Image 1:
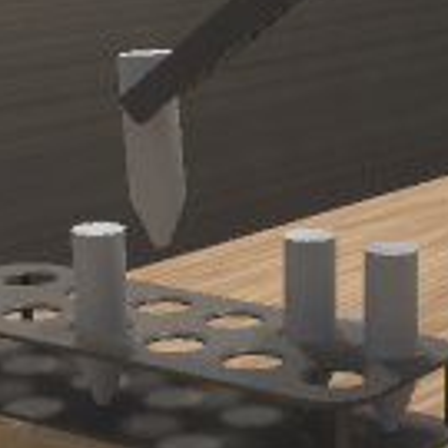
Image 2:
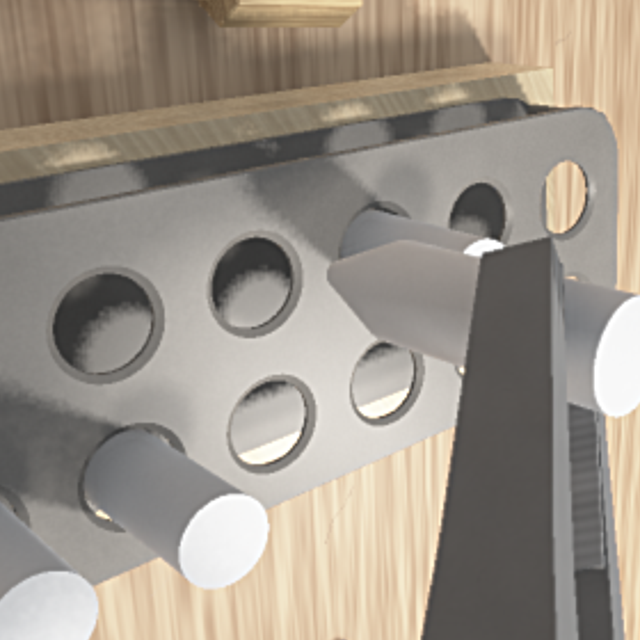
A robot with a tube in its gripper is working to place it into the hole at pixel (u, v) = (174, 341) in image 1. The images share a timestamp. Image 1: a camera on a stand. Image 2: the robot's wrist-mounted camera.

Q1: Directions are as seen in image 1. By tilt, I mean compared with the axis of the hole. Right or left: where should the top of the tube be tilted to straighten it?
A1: right
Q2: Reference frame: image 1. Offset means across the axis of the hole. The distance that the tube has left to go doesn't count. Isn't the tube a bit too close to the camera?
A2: Yes
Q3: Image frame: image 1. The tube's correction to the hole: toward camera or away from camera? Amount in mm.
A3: Away from camera, 12 mm.
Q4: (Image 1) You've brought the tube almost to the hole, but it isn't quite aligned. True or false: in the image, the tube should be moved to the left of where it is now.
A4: False
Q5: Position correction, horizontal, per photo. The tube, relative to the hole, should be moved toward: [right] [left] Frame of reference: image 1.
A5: Right
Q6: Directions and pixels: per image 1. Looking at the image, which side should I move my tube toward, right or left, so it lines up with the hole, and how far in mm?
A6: Right, 3 mm
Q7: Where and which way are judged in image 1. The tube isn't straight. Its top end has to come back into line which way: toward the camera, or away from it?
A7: toward
